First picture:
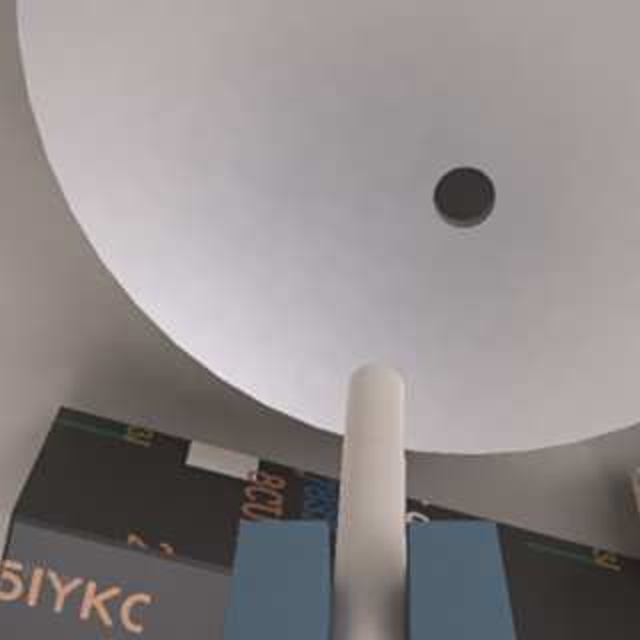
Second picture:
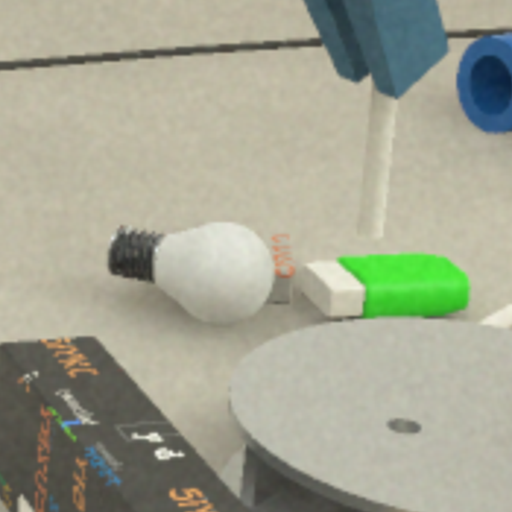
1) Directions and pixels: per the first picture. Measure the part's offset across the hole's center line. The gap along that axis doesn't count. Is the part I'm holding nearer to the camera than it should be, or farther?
It's farther than it should be.

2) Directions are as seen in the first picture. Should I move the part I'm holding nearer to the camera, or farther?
I should move it nearer.

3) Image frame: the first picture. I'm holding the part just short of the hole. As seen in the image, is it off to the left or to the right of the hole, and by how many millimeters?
To the left, 9.8 mm

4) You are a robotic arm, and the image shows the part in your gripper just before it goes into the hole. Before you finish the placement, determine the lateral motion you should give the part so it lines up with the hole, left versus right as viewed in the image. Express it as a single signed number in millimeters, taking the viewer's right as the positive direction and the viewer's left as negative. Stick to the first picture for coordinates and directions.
+9.8 mm

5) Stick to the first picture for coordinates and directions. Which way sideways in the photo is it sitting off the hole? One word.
left
